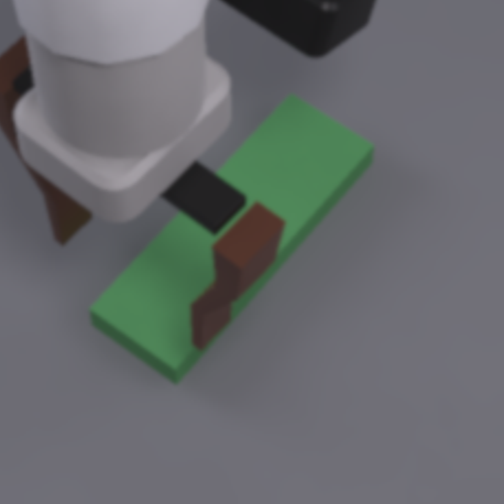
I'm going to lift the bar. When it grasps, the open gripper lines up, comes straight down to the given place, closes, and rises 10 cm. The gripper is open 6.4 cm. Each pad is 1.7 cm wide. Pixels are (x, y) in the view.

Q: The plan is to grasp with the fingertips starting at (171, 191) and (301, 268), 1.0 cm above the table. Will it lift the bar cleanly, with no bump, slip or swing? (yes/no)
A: yes
